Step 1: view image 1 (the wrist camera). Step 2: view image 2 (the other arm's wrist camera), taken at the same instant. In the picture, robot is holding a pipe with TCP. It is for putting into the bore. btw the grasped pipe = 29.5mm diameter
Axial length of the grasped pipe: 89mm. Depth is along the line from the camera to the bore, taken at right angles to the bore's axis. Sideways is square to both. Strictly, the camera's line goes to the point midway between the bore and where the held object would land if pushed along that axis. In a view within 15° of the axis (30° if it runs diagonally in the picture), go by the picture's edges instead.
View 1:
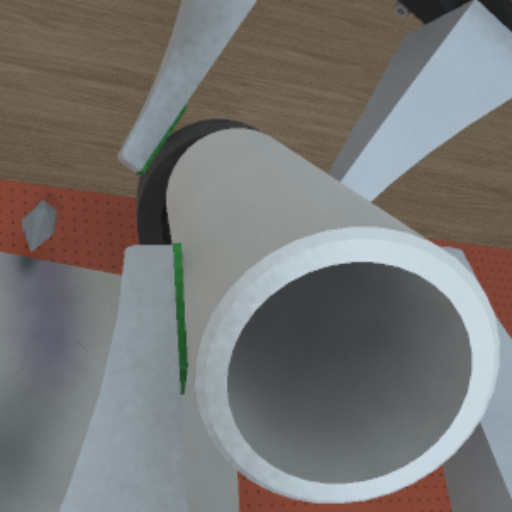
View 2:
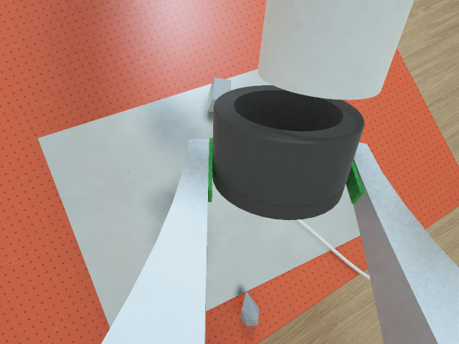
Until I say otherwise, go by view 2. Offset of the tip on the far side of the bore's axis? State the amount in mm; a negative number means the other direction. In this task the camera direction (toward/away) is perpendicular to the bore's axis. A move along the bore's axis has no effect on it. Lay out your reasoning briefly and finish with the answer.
View 2: tip at [317, 77], bore at [287, 107]
View 1: tip at [234, 199], bore at [226, 223]
Let g be the gap along the axis, d the offset away from view 2's camera, and s the offset to the right in view 2
s ≈ 6.2 mm
In view 2 it looks 8.0 mm out along the axis: 0.94 g + 0.35 d - 0.01 s = 8.0
In view 1 it looks 3.8 mm across the axis (right is positive): -0.99 d - 0.15 s = 3.8
Solving: g = 10.4 mm, d = -4.8 mm
So: -4.8
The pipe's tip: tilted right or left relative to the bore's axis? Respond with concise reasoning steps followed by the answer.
Tip at [317, 77]
10 mm back along its center line: [327, 34]
If it were straight, that would be at [326, 33]
The difference has a component of 1.2 px right
At about 4.52 px/mm, that's 1.2 / 4.52 = 0.3 mm
Its back end leans asin(0.3 / 10) = 2° that way, so its tip points left
So: left
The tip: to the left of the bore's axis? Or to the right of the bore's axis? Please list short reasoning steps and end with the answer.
Tip at [317, 77], bore at [287, 107]
Gap along the axis ≈ 10.4 mm
Pushed straight in, it lands at [309, 117]
Its miss has a component of 23.2 px right
Scale that way ≈ 3.72 px/mm
Offset = 23.2 / 3.72 = 6.2 mm
So: right
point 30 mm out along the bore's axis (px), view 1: [245, 261]
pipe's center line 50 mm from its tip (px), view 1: [276, 264]
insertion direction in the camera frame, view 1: [-0.01, -0.38, 0.93]
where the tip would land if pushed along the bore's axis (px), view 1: [228, 189]
